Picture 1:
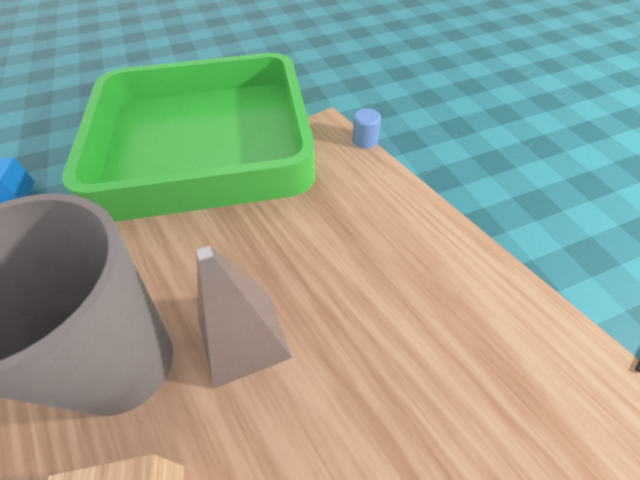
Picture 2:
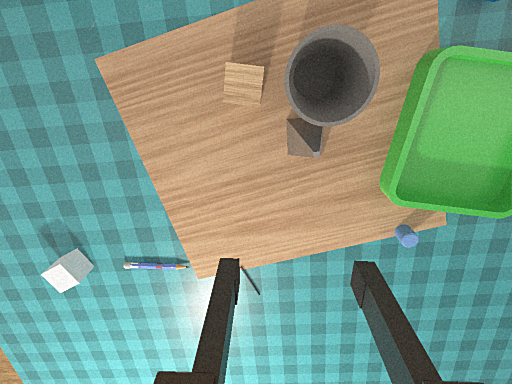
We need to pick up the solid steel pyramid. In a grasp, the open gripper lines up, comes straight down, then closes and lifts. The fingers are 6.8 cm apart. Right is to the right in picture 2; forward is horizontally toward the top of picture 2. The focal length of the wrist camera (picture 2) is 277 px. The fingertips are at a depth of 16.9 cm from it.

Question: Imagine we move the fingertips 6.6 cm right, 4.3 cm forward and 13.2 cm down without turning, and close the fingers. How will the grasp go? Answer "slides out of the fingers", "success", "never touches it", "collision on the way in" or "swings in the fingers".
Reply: collision on the way in
